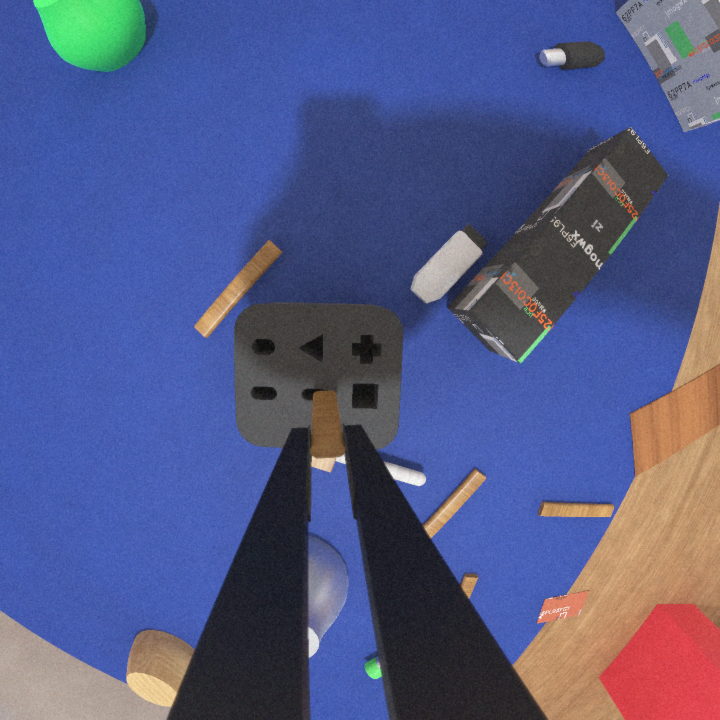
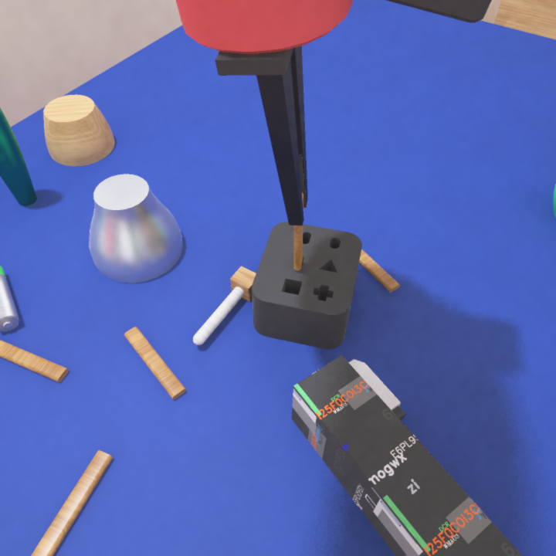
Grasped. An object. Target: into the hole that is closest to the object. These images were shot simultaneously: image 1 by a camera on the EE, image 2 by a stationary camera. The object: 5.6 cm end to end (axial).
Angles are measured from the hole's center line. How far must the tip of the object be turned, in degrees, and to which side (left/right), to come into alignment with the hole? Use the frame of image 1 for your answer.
4 degrees, right
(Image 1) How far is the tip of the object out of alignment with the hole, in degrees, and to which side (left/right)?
4 degrees, left
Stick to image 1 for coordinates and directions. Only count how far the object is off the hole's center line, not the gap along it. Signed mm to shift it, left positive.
4.5 mm
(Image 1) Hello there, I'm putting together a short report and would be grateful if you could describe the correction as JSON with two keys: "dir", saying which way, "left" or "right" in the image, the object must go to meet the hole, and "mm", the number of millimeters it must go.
{"dir": "left", "mm": 4.5}
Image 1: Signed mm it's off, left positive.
-4.5 mm
